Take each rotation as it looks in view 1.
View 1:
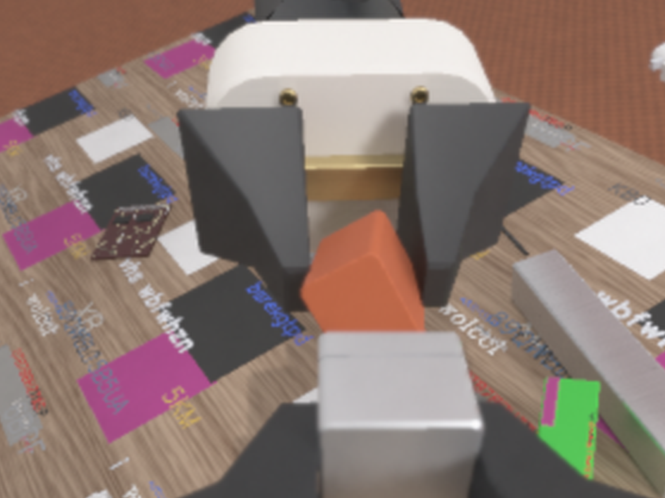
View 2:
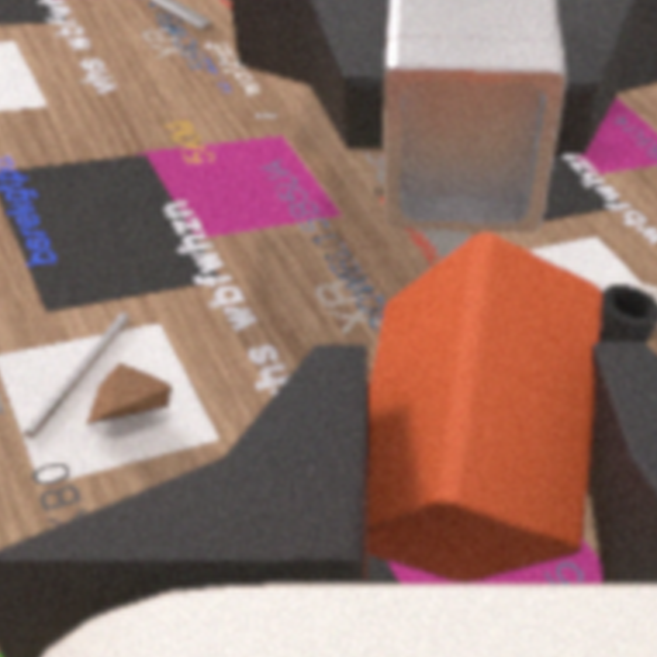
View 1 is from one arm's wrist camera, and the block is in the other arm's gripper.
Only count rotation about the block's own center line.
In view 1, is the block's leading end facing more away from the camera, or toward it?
toward
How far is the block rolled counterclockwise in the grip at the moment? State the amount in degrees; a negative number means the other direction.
29.1
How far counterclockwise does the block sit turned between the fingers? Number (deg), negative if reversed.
29.1
